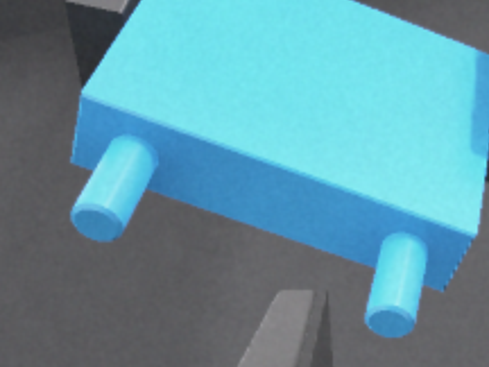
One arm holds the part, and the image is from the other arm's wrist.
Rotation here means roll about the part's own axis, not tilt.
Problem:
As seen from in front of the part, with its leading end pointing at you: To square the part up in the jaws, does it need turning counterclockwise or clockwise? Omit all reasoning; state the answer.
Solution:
Counterclockwise
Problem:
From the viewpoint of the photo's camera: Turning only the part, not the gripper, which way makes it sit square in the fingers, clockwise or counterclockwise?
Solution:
Counterclockwise
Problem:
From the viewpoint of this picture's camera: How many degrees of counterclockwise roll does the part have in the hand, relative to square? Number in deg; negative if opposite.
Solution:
-11
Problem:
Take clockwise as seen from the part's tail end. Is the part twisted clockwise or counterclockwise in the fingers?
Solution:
Counterclockwise
